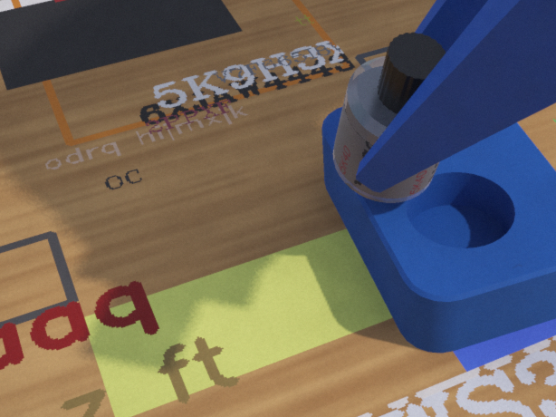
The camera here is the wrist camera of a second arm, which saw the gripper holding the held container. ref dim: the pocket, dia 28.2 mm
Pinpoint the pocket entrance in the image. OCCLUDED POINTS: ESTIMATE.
(460, 208)

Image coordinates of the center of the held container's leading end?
(382, 164)

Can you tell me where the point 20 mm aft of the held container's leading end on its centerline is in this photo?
(399, 113)

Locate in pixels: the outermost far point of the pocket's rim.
(461, 172)

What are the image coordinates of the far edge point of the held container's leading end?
(387, 130)

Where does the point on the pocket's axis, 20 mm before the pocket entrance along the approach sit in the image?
(468, 147)

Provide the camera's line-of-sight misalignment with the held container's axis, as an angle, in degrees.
38

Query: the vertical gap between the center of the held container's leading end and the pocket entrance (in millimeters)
7.3

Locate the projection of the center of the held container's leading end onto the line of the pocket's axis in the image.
(463, 187)

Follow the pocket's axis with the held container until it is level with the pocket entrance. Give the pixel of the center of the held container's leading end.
(382, 185)

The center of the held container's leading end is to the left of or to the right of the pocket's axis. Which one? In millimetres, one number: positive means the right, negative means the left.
-20.9

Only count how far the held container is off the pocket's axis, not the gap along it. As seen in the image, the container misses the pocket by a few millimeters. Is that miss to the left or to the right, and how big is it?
To the left, 20.9 mm

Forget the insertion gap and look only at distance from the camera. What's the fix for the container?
Move it toward the camera.

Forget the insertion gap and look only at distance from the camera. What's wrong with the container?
Too far from the camera.

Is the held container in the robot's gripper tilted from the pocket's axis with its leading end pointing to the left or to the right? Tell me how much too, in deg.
11 deg left

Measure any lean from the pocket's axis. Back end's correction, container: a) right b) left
b

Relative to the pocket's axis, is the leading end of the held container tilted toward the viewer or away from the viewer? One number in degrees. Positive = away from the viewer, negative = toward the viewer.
12

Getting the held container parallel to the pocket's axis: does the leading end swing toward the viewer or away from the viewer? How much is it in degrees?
12 deg toward

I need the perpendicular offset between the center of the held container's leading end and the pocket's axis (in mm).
21.9
